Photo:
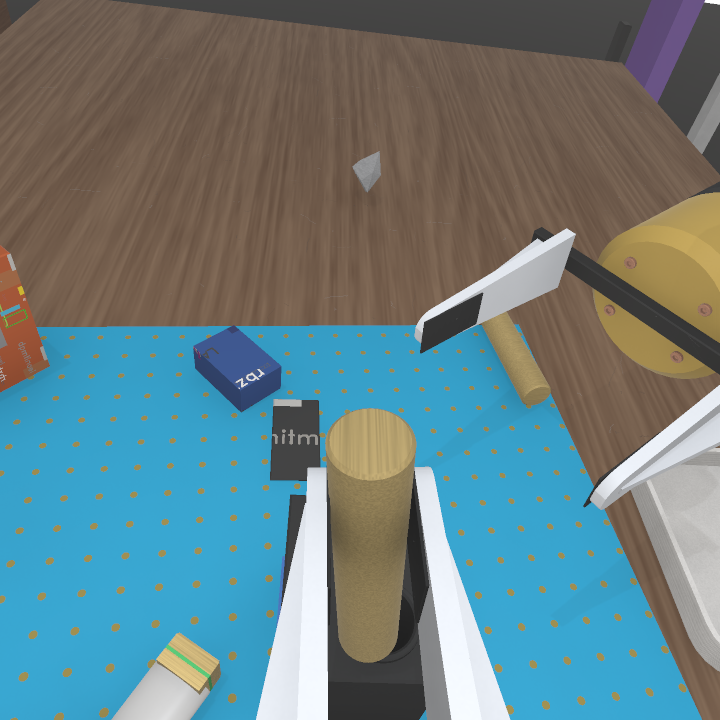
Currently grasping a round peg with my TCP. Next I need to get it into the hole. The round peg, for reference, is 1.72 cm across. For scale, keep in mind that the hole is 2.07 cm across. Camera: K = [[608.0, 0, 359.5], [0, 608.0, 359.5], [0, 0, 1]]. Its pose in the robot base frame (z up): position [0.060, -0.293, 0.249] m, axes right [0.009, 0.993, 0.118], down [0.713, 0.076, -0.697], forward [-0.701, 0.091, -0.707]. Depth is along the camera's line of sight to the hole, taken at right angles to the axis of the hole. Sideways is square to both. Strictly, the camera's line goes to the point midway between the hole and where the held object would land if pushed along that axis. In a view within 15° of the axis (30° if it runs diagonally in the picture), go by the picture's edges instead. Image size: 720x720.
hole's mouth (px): (381,617)
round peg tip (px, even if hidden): (367,632)
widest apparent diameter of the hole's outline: 70 px
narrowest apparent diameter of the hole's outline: 64 px
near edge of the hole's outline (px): (370,650)
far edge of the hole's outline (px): (392,587)
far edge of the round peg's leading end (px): (376,607)
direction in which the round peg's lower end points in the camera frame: [0.00, 0.72, 0.69]
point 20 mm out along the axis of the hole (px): (391,589)
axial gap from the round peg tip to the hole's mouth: 0.7 cm
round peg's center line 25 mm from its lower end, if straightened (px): (380,596)
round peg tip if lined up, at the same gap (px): (385,607)
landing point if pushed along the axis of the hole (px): (364,641)
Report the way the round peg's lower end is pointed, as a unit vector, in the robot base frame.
[0.03, 0.12, -0.99]
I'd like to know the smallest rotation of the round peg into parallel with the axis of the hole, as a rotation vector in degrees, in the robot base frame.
[-7, 1, 0]
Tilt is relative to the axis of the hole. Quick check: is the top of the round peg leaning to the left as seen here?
Yes.
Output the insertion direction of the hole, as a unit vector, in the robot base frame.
[0.00, 0.00, -1.00]
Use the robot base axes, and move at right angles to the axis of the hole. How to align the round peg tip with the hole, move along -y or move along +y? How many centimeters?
0.5 cm +y
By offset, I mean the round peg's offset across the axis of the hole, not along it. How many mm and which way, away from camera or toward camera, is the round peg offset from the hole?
9 mm toward the camera.
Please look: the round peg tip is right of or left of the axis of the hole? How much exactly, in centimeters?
0.2 cm left
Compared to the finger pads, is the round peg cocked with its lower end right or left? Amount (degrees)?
3 degrees right
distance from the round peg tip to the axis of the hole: 0.9 cm
